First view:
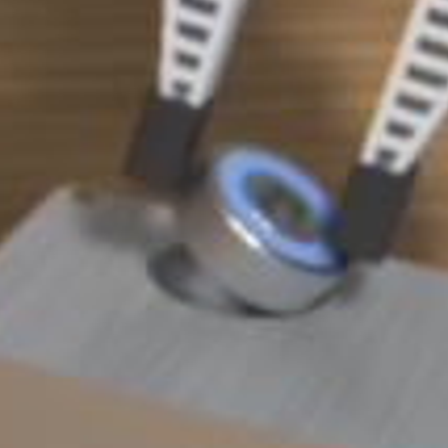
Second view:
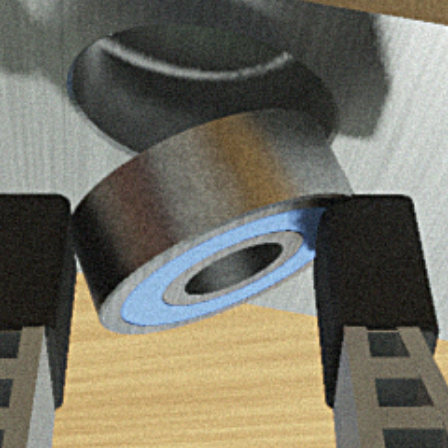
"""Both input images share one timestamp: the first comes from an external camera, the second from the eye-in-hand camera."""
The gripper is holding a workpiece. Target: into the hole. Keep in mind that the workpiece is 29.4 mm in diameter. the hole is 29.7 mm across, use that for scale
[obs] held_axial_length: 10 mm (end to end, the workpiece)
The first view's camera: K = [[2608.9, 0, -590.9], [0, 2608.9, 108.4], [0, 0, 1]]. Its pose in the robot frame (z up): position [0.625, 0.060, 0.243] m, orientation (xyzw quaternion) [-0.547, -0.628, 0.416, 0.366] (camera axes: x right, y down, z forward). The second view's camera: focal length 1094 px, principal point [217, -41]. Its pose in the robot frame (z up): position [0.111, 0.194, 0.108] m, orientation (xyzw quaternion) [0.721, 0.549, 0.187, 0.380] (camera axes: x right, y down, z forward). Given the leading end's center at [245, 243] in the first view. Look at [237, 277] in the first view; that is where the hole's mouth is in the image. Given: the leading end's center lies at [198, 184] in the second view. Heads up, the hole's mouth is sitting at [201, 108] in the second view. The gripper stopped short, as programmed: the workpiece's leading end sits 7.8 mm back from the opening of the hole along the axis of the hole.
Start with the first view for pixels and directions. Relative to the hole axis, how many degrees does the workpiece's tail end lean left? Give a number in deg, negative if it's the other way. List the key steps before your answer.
Leading end at [245, 243]
10 mm back along its center line: [281, 207]
If it were straight, that would be at [252, 190]
The difference has a component of 30.7 px right
At about 6.23 px/mm, that's 30.7 / 6.23 = 4.9 mm
Its tail end leans asin(4.9 / 10) = 29° that way, so its leading end points left
Final answer: -29
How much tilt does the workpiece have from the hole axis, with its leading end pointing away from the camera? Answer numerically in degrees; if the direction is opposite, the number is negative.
12
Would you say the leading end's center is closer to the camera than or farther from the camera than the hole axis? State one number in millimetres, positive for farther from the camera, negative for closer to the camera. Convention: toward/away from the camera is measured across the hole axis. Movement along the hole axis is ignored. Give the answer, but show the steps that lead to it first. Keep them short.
The first view: leading end at [245, 243], hole at [237, 277]
The second view: leading end at [198, 184], hole at [201, 108]
Let g be the gap along the axis, d the offset away from the first view's camera, and s the offset to the right in the first view
s ≈ 0.5 mm
In the first view it looks 5.9 mm out along the axis: 0.91 g + 0.42 d = 5.9
In the second view it looks 8.0 mm out along the axis: 0.85 g - 0.52 d - 0.13 s = 8.0
Solving: g = 7.8 mm, d = -2.8 mm
Final answer: -2.8
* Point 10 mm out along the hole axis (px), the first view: [245, 225]
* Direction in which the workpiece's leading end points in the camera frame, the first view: [-0.41, 0.66, 0.64]
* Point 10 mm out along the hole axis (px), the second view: [186, 188]
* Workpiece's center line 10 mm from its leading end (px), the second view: [233, 268]
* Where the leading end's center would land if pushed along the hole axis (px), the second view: [209, 122]
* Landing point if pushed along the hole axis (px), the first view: [239, 285]
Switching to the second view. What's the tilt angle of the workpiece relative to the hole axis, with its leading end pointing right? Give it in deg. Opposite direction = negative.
-31
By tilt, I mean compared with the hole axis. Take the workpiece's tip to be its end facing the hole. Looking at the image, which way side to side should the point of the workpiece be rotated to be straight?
Right
